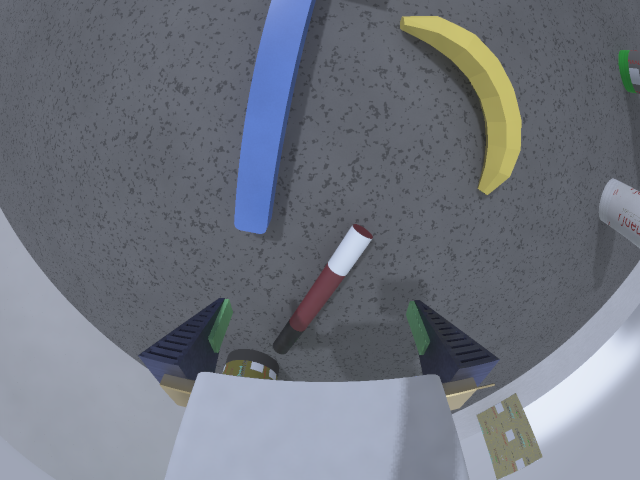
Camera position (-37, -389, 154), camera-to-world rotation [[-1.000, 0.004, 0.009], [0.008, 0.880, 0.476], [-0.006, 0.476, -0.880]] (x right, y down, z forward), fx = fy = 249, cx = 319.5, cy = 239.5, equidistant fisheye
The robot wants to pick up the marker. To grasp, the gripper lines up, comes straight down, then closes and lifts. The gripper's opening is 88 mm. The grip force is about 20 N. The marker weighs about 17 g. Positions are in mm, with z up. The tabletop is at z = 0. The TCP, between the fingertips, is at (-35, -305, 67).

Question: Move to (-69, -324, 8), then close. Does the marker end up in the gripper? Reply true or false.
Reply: false
